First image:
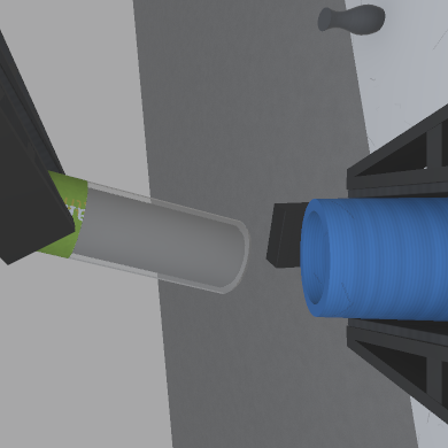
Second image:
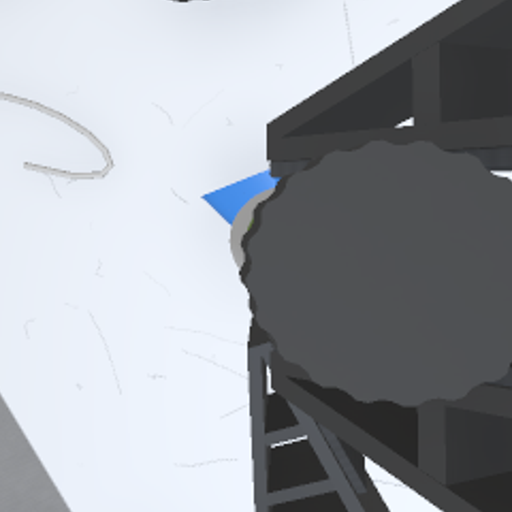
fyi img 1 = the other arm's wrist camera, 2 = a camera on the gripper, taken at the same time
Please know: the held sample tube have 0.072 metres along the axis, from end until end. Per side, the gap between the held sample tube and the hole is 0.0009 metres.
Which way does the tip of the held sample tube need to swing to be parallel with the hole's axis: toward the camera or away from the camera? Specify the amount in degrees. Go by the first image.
toward, 22 degrees

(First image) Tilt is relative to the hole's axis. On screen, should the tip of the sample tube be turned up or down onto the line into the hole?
up

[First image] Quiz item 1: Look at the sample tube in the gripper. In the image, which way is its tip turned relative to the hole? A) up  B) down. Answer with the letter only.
B

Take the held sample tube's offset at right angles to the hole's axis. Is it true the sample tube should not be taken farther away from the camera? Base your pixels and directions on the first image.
Yes

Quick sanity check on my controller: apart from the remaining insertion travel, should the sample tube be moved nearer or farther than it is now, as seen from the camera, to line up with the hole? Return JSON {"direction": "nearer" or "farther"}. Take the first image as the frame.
{"direction": "nearer"}
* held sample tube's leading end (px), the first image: [232, 257]
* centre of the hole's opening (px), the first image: [313, 257]
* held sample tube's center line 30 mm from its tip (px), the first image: [102, 225]
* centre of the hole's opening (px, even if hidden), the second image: [342, 308]
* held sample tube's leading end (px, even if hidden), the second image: [289, 240]
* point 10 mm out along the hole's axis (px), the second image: [325, 297]
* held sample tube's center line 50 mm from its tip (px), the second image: [344, 257]
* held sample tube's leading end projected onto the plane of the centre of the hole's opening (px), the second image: [316, 259]
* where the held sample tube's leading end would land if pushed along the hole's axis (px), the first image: [303, 258]

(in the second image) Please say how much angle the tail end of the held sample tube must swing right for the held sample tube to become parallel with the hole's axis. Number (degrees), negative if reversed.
-18
